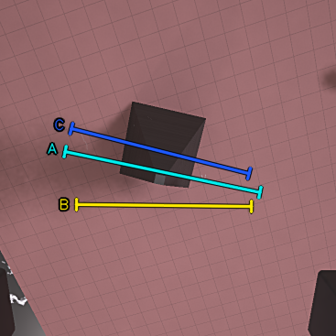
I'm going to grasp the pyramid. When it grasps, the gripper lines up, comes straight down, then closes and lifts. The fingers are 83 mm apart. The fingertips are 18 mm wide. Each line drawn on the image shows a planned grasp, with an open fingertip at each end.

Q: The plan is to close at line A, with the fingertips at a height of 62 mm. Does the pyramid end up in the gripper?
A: Yes
